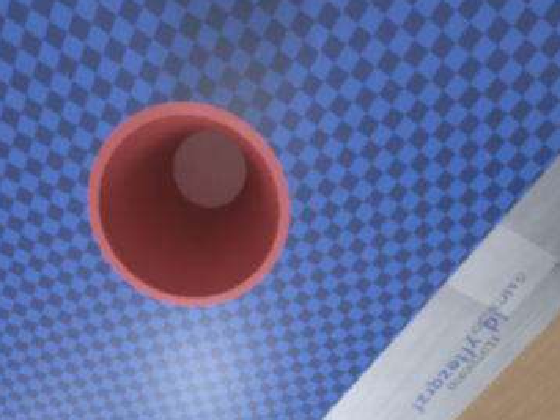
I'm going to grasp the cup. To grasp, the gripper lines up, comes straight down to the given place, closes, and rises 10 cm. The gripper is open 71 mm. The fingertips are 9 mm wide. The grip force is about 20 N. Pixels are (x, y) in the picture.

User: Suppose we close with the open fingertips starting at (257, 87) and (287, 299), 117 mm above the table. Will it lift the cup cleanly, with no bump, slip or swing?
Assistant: No
